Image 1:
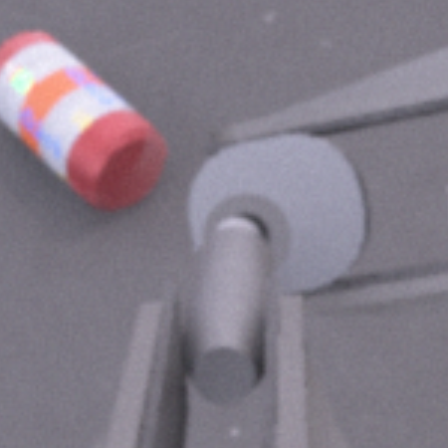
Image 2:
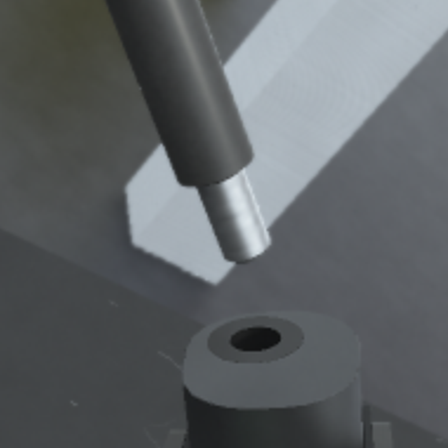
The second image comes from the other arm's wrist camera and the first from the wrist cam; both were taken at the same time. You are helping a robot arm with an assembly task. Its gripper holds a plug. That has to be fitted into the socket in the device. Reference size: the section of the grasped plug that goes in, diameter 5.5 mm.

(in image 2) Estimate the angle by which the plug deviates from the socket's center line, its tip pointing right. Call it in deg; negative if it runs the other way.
15

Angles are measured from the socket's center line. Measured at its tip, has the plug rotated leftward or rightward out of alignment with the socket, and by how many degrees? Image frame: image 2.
Rightward, 15°
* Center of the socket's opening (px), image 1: (246, 237)
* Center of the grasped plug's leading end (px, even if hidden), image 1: (237, 238)
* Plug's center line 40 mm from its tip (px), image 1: (226, 346)
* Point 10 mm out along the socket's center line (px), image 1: (239, 239)
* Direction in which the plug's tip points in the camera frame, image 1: [0.03, -0.25, 0.97]
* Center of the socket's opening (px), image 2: (255, 339)
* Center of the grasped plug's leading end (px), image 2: (249, 255)
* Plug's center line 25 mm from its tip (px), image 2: (168, 45)
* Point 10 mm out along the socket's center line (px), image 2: (248, 260)
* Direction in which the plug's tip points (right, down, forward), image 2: [0.32, 0.82, 0.47]
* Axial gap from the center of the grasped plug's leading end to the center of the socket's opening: 11 mm
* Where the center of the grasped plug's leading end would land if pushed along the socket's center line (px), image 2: (256, 338)
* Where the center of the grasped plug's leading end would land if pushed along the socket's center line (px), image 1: (245, 236)
